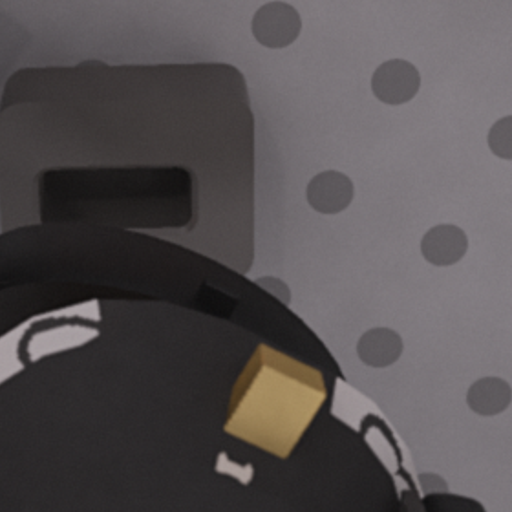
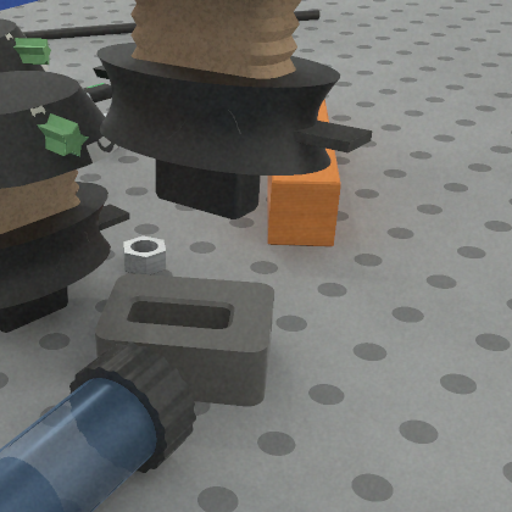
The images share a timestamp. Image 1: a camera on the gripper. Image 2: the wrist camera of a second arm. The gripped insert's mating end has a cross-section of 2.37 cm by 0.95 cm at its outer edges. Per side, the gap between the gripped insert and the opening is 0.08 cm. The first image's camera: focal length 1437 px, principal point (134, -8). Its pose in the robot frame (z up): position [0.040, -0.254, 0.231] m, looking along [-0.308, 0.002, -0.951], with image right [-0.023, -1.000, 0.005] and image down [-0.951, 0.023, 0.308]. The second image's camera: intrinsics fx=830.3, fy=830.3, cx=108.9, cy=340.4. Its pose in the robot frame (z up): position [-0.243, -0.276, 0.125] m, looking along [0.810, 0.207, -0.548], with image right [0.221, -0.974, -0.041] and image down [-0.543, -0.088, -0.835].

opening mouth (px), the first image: (115, 201)
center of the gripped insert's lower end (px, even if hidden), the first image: (157, 304)
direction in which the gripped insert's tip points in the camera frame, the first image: [0.00, -0.27, 0.96]
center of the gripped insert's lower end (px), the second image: (205, 202)
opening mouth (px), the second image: (178, 311)
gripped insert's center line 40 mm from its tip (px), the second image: (211, 17)
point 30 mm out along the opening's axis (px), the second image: (179, 201)
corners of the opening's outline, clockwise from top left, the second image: (133, 297), (231, 304), (227, 327), (125, 319)
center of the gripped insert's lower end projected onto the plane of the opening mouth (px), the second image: (202, 317)
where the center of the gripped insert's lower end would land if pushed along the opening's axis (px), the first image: (153, 208)
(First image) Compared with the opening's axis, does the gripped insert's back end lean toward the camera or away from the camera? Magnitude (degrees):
toward, 2°
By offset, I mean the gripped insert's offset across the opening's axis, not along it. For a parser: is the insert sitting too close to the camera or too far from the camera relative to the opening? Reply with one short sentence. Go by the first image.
It is too far from the camera.
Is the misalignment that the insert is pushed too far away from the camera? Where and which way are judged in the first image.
Yes
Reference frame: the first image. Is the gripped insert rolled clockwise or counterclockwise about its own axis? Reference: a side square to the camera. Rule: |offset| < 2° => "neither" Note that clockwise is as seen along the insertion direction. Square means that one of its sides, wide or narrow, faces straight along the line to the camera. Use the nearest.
clockwise
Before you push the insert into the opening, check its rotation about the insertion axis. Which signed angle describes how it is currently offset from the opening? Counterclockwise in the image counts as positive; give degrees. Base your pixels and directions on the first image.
-29°
